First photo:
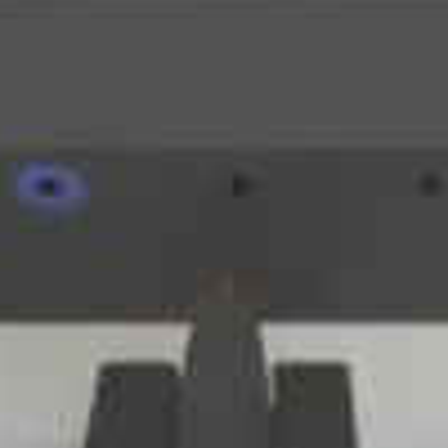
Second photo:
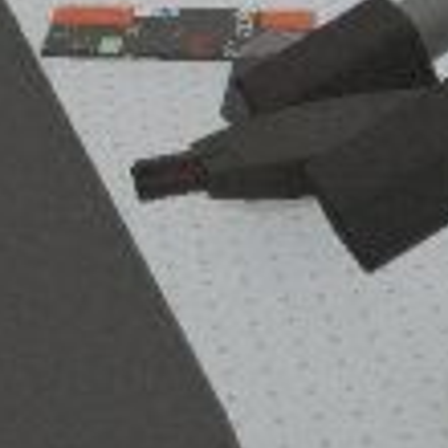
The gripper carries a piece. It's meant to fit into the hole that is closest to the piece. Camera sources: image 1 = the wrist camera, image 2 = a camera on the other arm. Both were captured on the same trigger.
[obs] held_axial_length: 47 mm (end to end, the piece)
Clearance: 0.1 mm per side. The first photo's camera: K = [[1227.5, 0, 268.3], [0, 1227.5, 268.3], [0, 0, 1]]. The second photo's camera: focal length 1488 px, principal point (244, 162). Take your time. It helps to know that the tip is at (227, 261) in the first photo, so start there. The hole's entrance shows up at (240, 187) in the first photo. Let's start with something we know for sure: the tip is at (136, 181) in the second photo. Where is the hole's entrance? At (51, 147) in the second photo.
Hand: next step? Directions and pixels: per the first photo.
Move the piece 1.6 mm right and 5.4 mm towards the camera. Then push it straight in.
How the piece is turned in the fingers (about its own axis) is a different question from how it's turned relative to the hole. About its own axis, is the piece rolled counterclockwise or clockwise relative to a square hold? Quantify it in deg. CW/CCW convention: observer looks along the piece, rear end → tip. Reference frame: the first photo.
Hard to tell from this view: probably between 11.0° clockwise and 20.0° counterclockwise. A closer look or another angle would help.
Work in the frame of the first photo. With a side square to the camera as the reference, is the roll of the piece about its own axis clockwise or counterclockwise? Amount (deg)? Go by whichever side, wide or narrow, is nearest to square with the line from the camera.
Unclear from this view: somewhere between 14.0° clockwise and 36.0° counterclockwise. I'd look again from closer, or from another side.
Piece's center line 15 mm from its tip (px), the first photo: (225, 354)
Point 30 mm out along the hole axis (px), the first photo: (237, 373)
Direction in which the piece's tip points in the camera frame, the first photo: [0.00, -0.83, 0.55]
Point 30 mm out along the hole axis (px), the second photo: (303, 104)
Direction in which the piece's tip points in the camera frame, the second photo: [-0.94, 0.17, -0.29]
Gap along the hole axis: 9.1 mm
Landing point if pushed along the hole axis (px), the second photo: (58, 196)
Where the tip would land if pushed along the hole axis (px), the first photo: (228, 209)
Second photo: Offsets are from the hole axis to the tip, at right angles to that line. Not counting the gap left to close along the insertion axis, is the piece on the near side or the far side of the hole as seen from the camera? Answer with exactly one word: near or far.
far
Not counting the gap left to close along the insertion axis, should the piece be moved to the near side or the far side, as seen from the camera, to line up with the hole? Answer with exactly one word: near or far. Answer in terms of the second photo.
near
